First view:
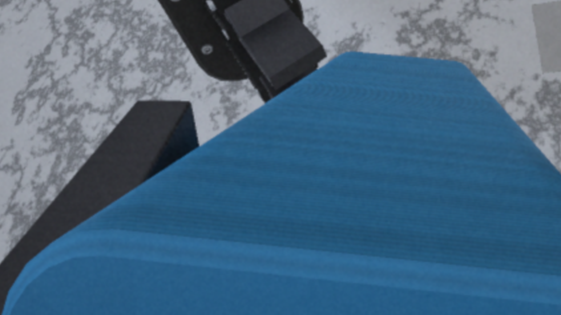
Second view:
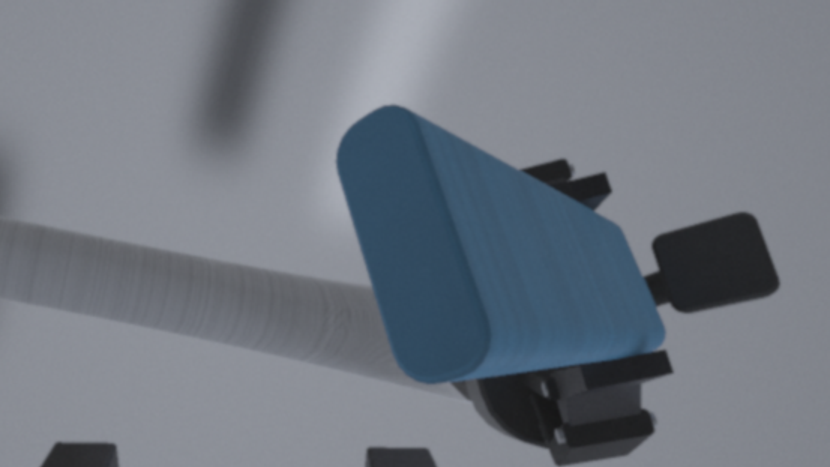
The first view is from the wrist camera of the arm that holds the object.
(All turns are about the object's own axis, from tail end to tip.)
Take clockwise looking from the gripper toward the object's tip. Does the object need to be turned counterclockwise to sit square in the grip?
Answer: Yes
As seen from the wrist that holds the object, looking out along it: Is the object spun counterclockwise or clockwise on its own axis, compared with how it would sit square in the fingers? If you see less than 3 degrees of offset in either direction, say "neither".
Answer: Clockwise
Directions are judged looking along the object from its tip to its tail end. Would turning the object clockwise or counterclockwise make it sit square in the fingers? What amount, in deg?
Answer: Clockwise, 4.4 degrees
